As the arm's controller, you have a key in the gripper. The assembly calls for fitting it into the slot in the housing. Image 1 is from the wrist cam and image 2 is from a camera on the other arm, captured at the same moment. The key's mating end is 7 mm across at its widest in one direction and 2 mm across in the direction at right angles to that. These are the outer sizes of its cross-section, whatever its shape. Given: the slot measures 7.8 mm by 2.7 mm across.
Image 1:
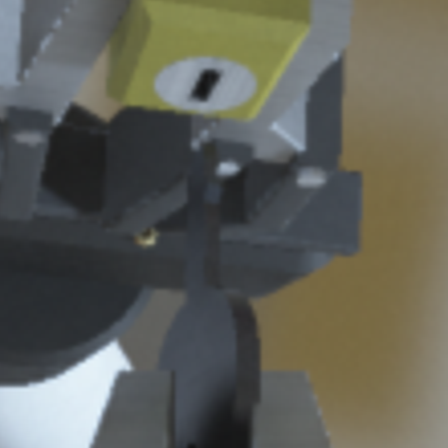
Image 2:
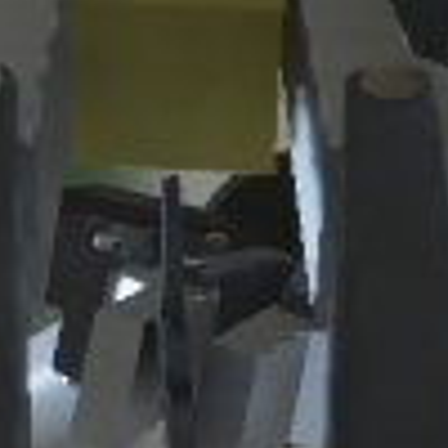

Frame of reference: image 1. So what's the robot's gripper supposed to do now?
Turn the key 9 deg counterclockwise, as seen from its tail end. Then guide it straight in.
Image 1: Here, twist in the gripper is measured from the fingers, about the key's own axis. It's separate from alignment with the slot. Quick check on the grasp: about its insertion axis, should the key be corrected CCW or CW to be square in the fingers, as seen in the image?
CCW
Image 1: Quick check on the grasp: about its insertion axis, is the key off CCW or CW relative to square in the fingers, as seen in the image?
CW
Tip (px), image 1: (205, 147)
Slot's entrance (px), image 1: (205, 85)
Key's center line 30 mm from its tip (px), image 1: (202, 375)
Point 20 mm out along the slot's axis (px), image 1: (203, 230)
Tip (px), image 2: (171, 182)
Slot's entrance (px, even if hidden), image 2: (172, 123)
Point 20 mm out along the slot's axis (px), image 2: (173, 251)
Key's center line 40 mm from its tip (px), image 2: (174, 405)
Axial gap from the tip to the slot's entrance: 8.8 mm
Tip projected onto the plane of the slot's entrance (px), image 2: (171, 123)
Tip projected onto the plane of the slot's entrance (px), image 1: (206, 85)
